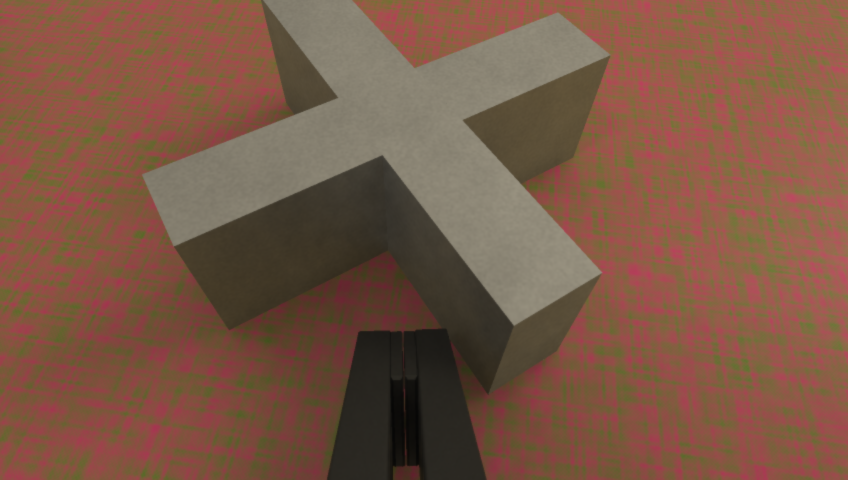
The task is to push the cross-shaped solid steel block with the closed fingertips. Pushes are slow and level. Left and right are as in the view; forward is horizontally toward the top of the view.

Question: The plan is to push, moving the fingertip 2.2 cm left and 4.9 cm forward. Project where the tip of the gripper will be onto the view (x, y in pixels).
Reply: (313, 172)

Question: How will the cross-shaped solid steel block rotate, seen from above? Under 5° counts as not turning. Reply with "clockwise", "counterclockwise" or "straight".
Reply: clockwise

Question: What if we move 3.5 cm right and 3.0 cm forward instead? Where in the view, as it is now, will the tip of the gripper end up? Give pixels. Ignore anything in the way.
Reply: (566, 242)
